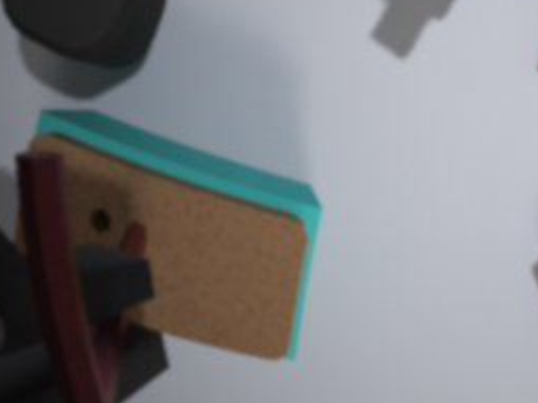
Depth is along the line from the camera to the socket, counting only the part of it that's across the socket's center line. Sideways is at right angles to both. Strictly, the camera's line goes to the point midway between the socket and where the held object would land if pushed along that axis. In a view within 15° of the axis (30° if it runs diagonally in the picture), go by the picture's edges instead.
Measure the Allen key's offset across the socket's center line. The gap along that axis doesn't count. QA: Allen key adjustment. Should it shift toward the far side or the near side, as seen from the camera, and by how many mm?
Far side, 6 mm
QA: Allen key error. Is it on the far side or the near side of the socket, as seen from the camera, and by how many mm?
Near side, 6 mm
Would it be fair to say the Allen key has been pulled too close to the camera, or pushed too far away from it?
pulled
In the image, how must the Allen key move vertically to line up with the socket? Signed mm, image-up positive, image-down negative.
+7 mm
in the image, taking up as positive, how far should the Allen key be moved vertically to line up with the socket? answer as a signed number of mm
+7 mm
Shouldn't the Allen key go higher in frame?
Yes
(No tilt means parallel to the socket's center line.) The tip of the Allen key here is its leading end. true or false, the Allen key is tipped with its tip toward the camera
false
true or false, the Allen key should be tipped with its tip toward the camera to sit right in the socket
true
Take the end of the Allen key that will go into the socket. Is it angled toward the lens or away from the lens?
Away from the lens
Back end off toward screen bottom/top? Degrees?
Toward screen bottom, 6.1°
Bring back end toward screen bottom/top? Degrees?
Toward screen top, 6.1°
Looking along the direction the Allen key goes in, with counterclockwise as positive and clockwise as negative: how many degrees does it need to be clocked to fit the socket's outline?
-16.8°
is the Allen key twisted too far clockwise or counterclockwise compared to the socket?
counterclockwise
